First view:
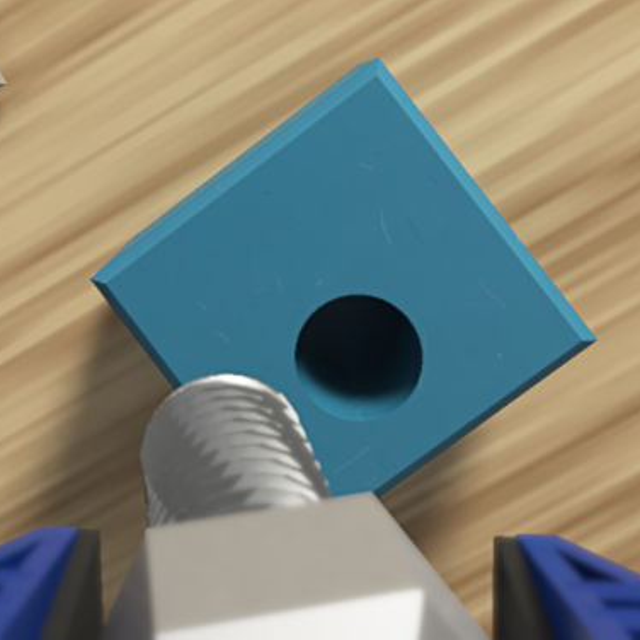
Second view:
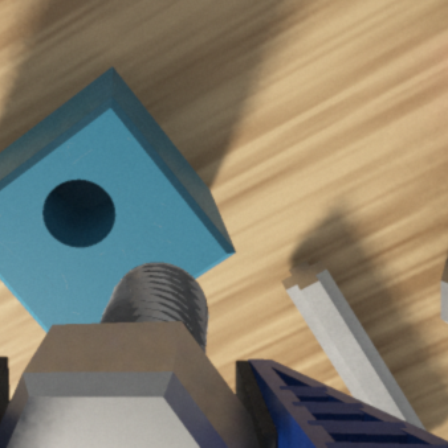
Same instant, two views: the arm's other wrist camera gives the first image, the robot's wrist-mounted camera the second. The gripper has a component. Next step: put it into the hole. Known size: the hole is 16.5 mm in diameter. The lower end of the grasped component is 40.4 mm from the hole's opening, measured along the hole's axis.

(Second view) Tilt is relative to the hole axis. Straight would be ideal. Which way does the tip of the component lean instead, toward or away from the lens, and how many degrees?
Away from the lens, 7°
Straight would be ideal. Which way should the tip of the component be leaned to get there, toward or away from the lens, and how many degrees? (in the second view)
Toward the lens, 7°
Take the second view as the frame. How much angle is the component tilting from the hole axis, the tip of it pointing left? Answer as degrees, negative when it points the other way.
-9
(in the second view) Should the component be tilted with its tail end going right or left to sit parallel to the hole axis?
Right
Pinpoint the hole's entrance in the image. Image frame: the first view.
(358, 357)
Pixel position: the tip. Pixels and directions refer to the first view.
(222, 449)
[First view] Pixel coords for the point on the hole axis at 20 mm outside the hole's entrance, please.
(369, 398)
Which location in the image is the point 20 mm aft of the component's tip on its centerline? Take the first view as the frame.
(249, 557)
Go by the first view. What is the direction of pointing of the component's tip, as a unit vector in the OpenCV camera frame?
[-0.07, -0.16, 0.98]
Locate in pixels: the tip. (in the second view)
(160, 306)
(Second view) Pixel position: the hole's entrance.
(78, 214)
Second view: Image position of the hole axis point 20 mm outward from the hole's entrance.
(73, 251)
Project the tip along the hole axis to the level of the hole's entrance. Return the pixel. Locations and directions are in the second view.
(147, 215)
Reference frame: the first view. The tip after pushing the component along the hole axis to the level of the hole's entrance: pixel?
(239, 353)
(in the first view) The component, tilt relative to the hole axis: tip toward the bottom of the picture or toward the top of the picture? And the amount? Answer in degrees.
7° up
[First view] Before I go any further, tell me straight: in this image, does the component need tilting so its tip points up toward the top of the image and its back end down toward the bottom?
No
